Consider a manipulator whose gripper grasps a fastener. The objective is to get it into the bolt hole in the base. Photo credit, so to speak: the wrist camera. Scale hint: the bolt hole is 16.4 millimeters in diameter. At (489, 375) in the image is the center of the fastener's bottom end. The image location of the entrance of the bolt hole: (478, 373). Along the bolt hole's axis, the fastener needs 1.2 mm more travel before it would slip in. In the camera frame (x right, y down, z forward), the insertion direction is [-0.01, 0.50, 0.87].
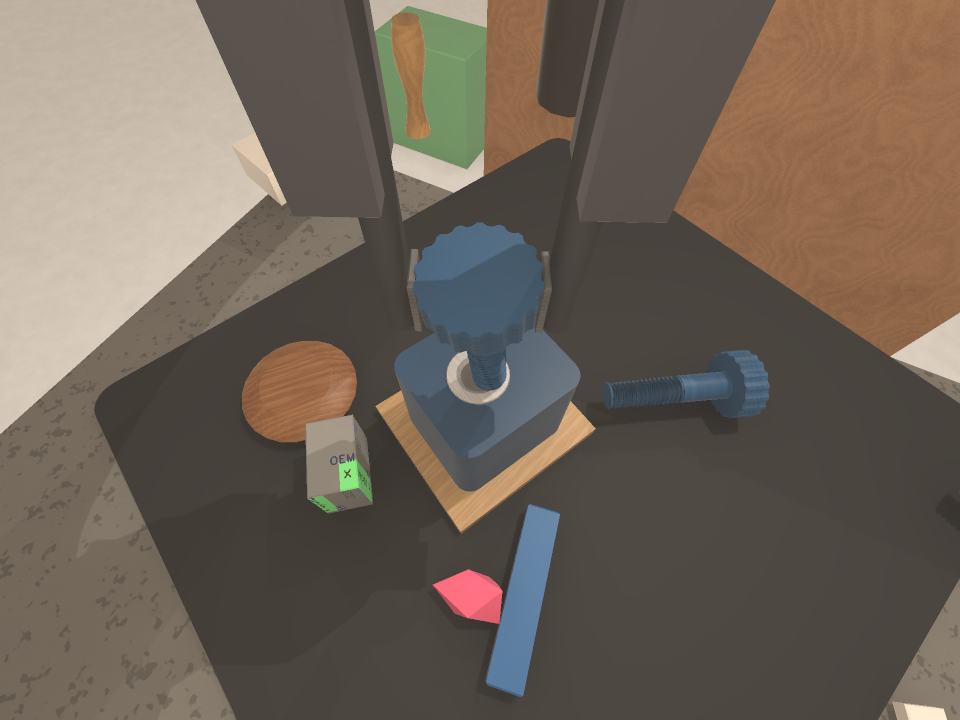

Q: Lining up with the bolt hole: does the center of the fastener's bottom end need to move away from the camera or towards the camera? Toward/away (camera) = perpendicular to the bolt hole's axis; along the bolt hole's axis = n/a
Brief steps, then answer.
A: Bottom at (489, 375), bolt hole at (478, 373)
Gap along the axis ≈ 1.2 mm
Pushed straight in, it lands at (489, 376)
Its miss has a component of 2.0 px towards the camera
Scale that way ≈ 1.92 px/mm
Offset = 2.0 / 1.92 = 1.0 mm
=> Away
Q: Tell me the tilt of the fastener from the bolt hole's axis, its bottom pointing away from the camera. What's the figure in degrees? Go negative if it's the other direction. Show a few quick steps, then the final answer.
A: Bottom at (489, 375)
50 mm back along its center line: (483, 326)
If it were straight, that would be at (493, 310)
The difference has a component of 15.7 px towards the camera
At about 2.29 px/mm, that's 15.7 / 2.29 = 6.9 mm
Its tail end leans asin(6.9 / 50) = 8° that way, so its bottom points away from the camera
=> 8
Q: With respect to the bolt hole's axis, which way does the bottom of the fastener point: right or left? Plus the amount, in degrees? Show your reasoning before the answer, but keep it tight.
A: Bottom at (489, 375)
50 mm back along its center line: (483, 326)
If it were straight, that would be at (493, 310)
The difference has a component of 9.1 px left
At about 2.79 px/mm, that's 9.1 / 2.79 = 3.3 mm
Its tail end leans asin(3.3 / 50) = 4° that way, so its bottom points right
=> 4° right
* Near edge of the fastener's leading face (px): (489, 390)
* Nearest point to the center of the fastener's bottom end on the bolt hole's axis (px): (478, 372)
